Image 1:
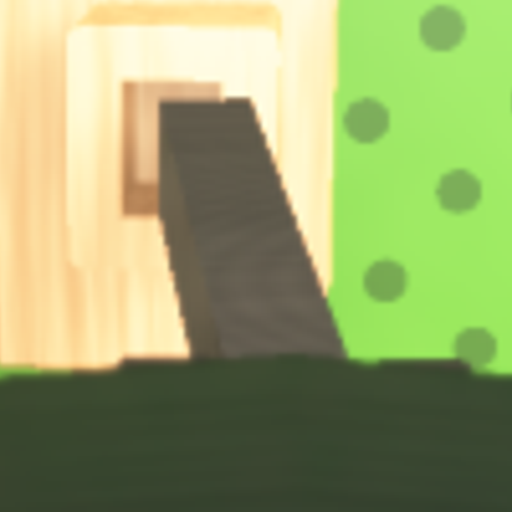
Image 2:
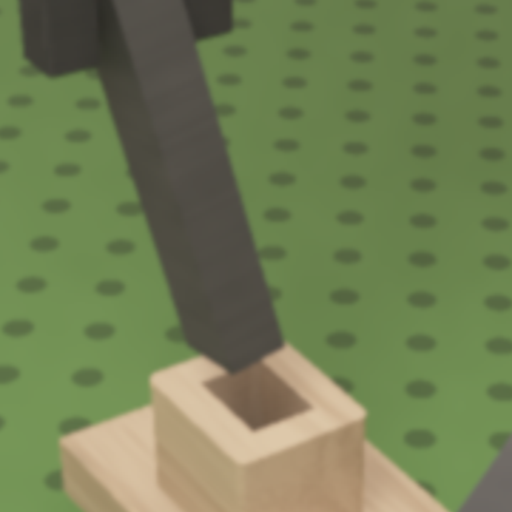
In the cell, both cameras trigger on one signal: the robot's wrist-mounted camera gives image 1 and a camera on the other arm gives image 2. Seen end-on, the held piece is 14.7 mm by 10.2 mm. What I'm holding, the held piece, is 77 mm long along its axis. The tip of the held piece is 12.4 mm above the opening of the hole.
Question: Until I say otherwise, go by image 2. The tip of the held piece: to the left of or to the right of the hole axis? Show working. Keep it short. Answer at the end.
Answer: Tip at (236, 346), hole at (257, 395)
Gap along the axis ≈ 12.4 mm
Pushed straight in, it lands at (237, 409)
Its miss has a component of 19.8 px left
Scale that way ≈ 6.08 px/mm
Offset = 19.8 / 6.08 = 3.3 mm
=> Left
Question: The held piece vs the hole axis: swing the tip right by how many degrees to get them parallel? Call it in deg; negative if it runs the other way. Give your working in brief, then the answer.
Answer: Tip at (236, 346)
50 mm back along its center line: (146, 61)
If it were straight, that would be at (228, 62)
The difference has a component of 83.0 px left
At about 6.93 px/mm, that's 83.0 / 6.93 = 12.0 mm
Its tail end leans asin(12.0 / 50) = 14° that way, so its tip points right
=> -14
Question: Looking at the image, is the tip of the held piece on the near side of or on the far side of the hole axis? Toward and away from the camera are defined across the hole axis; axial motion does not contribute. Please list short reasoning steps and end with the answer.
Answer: Image 2: tip at (236, 346), hole at (257, 395)
Image 1: tip at (204, 160), hole at (170, 149)
Let g be the gap along the axis, d the offset away from image 2's camera, and s the offset to the right in image 2
s ≈ -3.3 mm
In image 2 it looks 7.9 mm out along the axis: 0.81 g + 0.58 d = 7.9
In image 1 it looks -0.1 mm out along the axis: 0.22 g + 0.95 d - 0.21 s = -0.1
Solving: g = 12.4 mm, d = -3.7 mm
=> Near side
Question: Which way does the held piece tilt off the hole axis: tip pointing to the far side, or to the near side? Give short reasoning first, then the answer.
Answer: If it were straight, the held piece would be seen about 56° from end-on
It's seen about 61° from end-on
Its tail end leans 61 - 56 = 5° to the far side, so its tip points to the near side
=> Near side
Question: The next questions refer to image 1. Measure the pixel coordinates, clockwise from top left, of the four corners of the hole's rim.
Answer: (119, 80), (223, 80), (221, 218), (120, 217)
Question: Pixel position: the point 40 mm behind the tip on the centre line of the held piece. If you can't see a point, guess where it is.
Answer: (254, 330)
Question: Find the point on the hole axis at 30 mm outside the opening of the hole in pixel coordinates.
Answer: (149, 210)
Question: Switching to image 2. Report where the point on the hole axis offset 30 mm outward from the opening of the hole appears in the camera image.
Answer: (254, 240)
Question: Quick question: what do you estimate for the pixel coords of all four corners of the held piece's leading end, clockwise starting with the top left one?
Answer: (187, 346), (239, 319), (286, 347), (232, 376)
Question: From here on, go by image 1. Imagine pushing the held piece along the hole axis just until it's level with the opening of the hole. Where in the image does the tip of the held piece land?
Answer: (210, 137)
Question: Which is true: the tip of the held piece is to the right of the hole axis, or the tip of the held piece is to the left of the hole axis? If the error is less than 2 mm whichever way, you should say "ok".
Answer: Right
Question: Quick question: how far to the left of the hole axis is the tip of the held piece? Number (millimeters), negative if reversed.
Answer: -4.8
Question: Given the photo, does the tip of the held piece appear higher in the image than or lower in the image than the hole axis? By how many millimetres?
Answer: Higher, 1.2 mm
